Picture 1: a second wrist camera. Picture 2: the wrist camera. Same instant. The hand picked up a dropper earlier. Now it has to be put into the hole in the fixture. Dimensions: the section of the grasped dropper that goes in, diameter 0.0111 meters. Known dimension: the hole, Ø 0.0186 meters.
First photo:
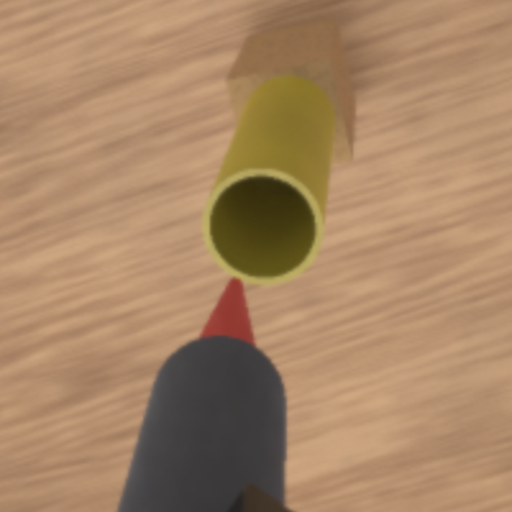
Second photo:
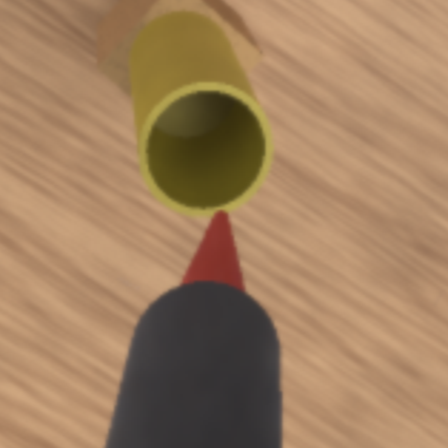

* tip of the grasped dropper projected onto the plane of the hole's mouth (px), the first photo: [252, 220]
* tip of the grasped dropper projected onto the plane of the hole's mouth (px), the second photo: [205, 162]
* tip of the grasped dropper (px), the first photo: [235, 284]
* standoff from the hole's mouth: 23.3 mm
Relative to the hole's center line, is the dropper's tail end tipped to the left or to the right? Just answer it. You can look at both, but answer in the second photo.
left
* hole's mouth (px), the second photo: [206, 149]
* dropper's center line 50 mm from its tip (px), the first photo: [210, 456]
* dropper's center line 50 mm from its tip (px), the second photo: [198, 417]
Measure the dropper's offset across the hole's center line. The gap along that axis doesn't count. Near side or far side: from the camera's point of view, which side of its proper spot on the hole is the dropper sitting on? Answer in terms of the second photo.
Far side
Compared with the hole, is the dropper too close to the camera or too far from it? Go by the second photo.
Too far
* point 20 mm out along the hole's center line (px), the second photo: [218, 194]
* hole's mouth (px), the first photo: [262, 227]
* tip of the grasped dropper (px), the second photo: [221, 218]
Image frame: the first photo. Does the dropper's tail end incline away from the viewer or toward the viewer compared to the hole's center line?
toward
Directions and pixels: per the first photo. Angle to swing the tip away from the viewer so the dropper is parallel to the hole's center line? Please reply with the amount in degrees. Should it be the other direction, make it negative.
-8
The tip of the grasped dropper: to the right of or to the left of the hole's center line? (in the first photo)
left
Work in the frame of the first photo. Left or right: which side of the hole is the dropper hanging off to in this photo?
left
